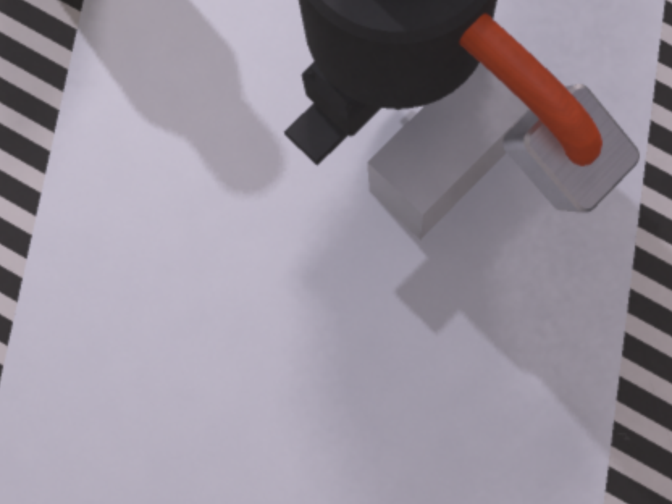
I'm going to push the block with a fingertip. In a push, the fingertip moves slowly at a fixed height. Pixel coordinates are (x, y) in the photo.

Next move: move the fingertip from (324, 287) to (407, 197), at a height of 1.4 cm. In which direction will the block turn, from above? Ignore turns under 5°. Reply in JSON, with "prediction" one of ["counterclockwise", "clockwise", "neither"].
{"prediction": "neither"}
